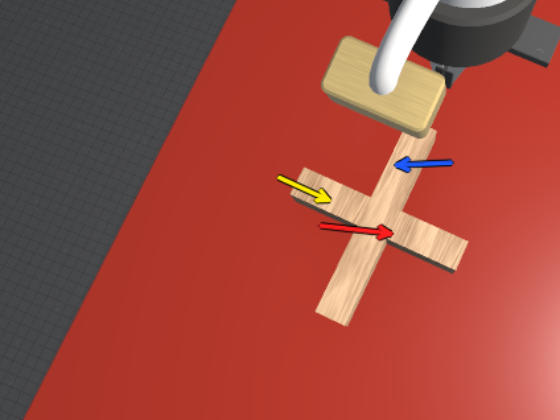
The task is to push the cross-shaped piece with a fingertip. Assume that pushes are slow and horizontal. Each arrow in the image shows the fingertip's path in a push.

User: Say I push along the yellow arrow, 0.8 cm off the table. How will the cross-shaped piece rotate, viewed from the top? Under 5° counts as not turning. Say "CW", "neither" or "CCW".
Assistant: neither
